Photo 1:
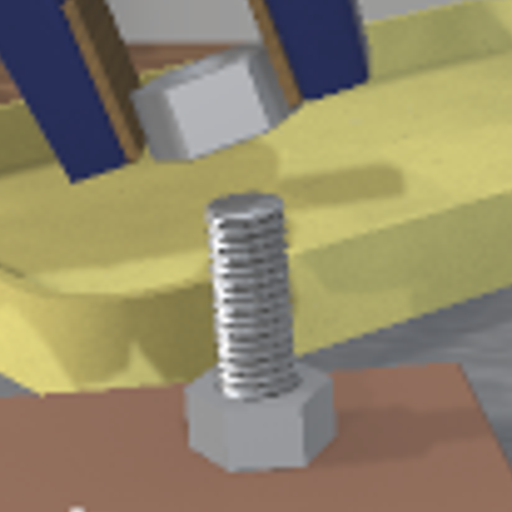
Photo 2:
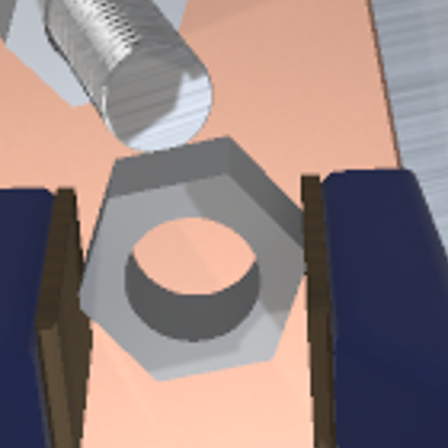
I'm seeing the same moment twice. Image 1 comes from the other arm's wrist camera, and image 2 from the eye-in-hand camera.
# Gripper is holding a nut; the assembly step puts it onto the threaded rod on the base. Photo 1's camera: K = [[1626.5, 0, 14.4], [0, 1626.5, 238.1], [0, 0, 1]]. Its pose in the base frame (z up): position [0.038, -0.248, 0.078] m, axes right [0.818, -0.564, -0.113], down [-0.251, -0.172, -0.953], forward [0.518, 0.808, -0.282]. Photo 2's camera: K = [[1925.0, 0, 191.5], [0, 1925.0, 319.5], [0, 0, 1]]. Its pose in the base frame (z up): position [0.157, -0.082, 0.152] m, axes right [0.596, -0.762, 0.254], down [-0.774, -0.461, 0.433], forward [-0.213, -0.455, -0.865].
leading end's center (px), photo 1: (229, 135)
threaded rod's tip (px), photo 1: (244, 202)
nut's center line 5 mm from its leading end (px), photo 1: (210, 85)
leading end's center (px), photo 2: (194, 236)
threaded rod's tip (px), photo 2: (158, 100)
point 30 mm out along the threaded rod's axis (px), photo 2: (293, 288)
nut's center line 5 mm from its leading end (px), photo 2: (192, 268)
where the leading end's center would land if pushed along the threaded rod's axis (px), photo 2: (163, 187)
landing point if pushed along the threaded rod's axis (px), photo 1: (235, 221)
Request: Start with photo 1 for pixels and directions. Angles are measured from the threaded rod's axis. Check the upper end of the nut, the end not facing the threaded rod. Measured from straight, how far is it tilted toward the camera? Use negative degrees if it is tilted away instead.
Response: -4°
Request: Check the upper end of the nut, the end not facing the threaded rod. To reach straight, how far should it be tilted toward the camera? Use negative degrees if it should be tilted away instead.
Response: 4°
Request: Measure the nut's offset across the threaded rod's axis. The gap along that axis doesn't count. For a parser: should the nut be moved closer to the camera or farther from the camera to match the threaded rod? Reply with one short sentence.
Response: It should be moved farther from the camera.
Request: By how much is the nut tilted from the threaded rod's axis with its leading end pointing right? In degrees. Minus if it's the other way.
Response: 16
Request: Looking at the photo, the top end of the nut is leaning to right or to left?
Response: left
